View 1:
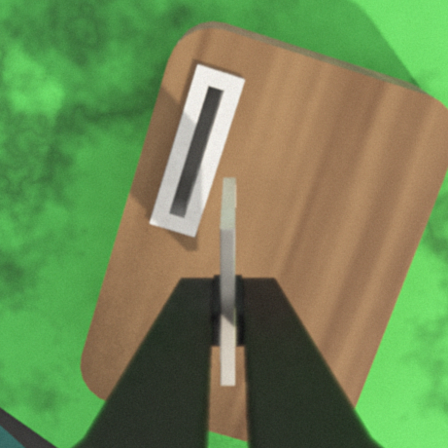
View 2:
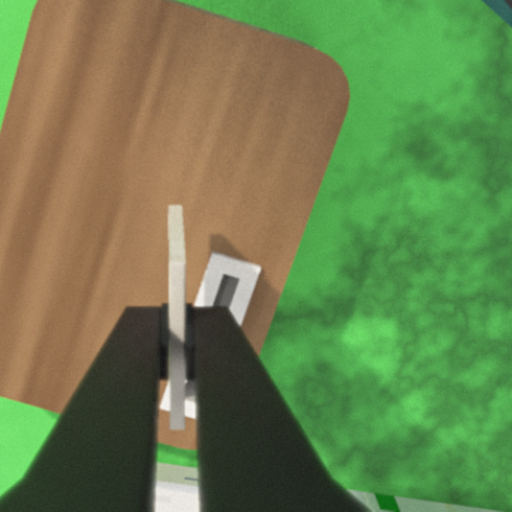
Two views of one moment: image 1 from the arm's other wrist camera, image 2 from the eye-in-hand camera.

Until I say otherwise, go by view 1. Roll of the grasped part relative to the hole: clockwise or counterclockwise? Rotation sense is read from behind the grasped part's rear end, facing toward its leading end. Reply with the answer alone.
Counterclockwise
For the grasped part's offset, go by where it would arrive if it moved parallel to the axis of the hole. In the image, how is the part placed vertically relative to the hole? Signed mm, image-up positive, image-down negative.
-15 mm
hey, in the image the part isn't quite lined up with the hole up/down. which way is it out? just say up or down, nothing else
down
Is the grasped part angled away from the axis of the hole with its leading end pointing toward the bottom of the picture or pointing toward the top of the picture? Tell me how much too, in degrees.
0°
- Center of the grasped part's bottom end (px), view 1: (229, 243)
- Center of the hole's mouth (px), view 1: (196, 153)
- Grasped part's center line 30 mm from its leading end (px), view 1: (227, 304)
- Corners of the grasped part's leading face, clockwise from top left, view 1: (223, 177), (235, 177), (235, 306), (223, 306)
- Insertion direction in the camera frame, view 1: [0.00, -0.26, 0.97]
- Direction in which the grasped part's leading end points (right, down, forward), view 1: [0.01, -0.26, 0.97]
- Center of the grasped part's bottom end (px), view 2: (175, 275)
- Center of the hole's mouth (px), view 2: (209, 339)
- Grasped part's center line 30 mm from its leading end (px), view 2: (177, 343)
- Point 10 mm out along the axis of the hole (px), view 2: (211, 361)
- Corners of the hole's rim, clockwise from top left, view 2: (223, 273), (240, 278), (196, 403), (180, 398)
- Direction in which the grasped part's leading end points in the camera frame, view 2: [-0.01, -0.26, 0.96]
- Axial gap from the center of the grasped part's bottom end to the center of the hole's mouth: 8 mm
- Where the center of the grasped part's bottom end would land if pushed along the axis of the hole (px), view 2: (175, 260)
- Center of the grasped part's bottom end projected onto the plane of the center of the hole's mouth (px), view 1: (229, 230)
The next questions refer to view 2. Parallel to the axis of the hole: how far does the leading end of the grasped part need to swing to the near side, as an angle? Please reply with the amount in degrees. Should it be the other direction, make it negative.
0
